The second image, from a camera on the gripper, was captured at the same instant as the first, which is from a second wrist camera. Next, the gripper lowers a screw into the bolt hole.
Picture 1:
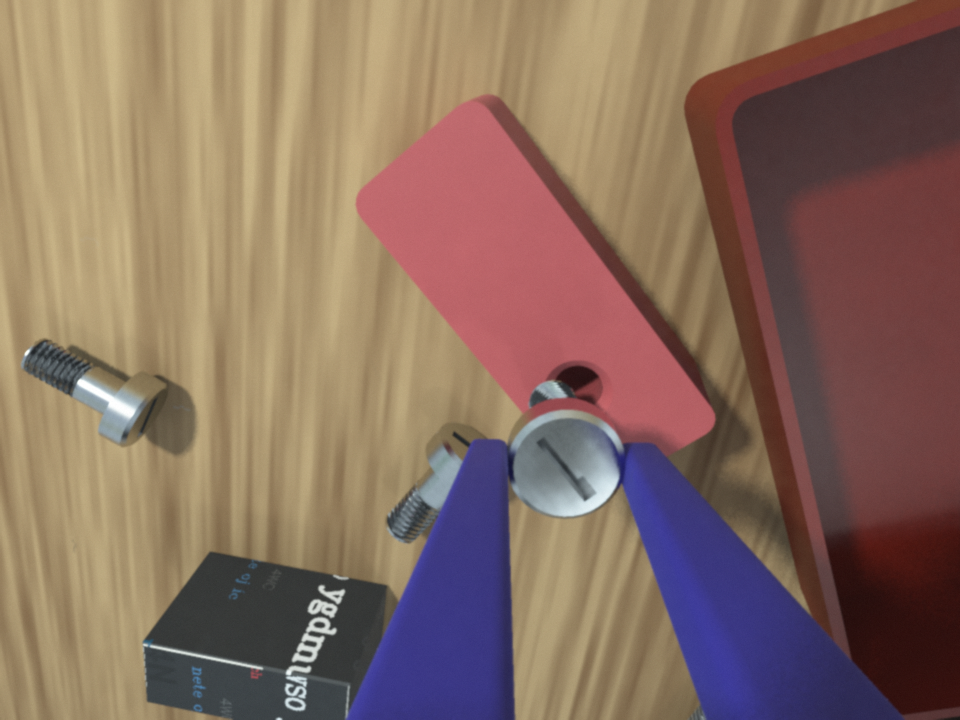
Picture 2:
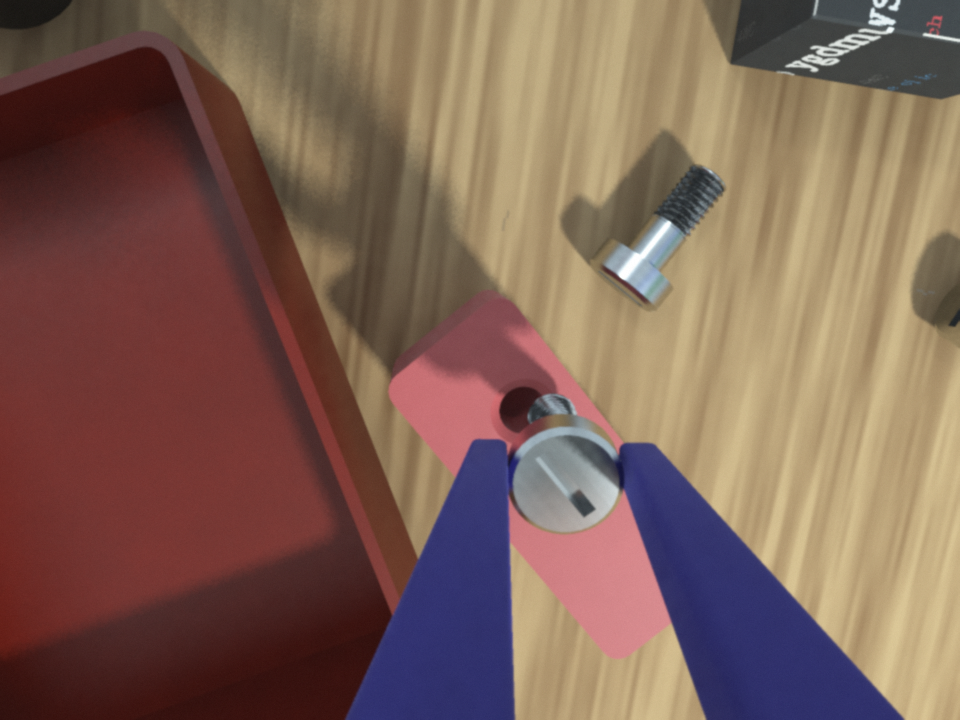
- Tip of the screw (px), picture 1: (552, 402)
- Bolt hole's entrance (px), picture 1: (577, 392)
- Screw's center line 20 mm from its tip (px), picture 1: (560, 440)
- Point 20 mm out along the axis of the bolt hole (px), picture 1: (577, 438)
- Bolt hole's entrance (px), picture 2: (524, 412)
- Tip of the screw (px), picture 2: (552, 415)
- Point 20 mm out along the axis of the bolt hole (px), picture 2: (539, 437)
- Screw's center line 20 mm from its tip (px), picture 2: (560, 455)
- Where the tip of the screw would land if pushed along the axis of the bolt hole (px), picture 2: (548, 410)
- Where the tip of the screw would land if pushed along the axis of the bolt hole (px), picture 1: (553, 392)
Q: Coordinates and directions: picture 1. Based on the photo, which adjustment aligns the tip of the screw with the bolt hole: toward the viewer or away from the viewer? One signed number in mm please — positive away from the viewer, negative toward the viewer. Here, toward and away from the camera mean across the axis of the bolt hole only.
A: 0
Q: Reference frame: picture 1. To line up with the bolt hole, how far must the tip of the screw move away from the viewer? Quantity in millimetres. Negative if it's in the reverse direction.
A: 0
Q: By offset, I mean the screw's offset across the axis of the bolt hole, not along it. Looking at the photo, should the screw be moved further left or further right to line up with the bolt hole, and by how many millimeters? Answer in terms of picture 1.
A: Further right, 5 mm
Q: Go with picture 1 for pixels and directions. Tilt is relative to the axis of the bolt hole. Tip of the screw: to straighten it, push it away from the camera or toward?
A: Toward
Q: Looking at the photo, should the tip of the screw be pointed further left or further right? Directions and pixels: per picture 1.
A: It should be pointed further right.
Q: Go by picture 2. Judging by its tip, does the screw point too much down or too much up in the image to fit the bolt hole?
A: up
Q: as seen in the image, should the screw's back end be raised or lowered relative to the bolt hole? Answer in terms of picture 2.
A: it should be raised.
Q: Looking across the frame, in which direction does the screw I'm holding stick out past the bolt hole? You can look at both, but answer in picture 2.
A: To the right.
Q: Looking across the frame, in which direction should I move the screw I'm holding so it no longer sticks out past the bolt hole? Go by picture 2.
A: To the left.
